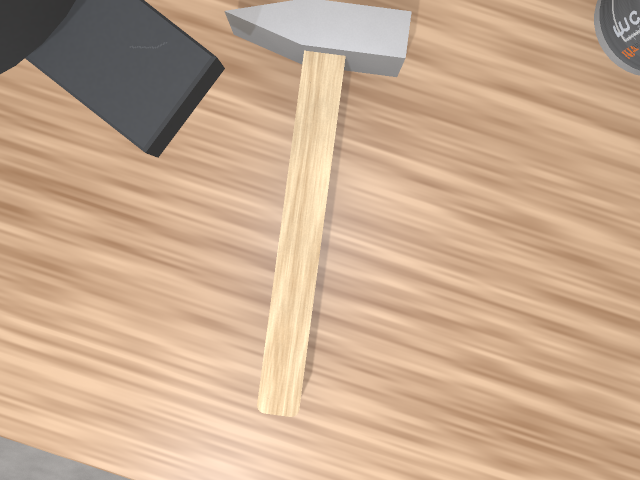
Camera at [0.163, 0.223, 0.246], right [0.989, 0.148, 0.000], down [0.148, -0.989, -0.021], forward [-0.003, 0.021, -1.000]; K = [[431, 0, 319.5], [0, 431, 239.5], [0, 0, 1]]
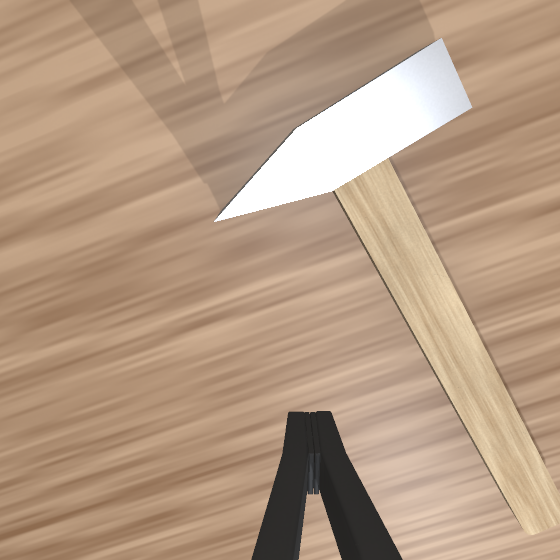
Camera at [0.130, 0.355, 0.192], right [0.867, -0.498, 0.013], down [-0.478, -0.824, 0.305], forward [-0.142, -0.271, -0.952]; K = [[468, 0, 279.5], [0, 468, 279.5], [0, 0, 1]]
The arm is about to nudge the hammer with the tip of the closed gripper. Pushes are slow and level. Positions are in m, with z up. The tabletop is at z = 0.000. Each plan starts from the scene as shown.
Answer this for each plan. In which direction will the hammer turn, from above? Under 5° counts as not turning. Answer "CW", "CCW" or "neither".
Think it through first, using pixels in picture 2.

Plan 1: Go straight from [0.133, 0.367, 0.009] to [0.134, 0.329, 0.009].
Center of mass: [363, 166]
Path: [263, 96] to [315, 187]
Looking along the push, its line passes 0.020 m right of the center of mass.
Pushing on the right turns it counterclockwise.
Answer: CCW

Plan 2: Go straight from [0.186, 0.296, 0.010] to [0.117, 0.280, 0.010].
Center of mass: [363, 166]
Path: [472, 193] to [335, 308]
Looking along the push, its line passes 0.037 m left of the center of mass.
Pushing on the left turns it clockwise.
Answer: CW
